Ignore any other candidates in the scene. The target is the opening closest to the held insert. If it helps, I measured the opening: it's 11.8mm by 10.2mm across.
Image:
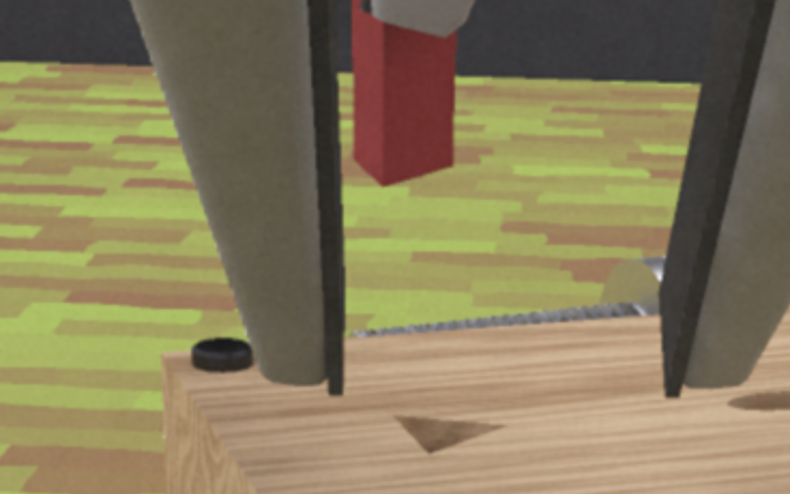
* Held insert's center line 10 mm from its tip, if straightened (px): (397, 60)
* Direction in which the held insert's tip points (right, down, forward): [-0.01, 0.90, 0.44]
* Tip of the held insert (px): (396, 171)
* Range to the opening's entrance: 20.5 cm
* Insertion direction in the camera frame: [-0.02, 0.92, 0.38]
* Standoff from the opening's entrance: 25.8 mm
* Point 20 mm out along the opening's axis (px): (448, 228)
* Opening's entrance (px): (443, 431)
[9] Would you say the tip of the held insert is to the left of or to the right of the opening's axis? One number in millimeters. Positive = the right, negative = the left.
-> -4.9
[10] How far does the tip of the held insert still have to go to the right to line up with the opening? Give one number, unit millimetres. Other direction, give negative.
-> 4.9
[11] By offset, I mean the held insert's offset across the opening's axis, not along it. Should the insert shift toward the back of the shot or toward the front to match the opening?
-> Toward the back
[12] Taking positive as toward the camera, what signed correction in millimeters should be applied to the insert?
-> -2.0 mm
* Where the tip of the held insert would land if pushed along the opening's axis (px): (392, 437)
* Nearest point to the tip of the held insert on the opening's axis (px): (449, 167)
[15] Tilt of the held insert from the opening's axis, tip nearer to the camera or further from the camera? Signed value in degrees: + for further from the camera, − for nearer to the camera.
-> 4
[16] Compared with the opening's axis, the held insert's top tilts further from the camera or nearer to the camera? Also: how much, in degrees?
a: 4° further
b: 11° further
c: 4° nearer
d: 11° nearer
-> c
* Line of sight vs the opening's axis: 71°
